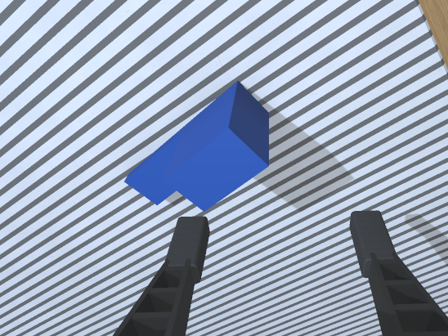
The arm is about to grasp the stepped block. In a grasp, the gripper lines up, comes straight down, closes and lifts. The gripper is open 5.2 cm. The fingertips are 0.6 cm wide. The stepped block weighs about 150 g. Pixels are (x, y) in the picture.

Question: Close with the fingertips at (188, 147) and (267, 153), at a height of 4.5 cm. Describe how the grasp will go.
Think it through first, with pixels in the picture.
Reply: Way in: a finger hits the stepped block at (169, 174).
Answer: A finger hits the stepped block on the way in.
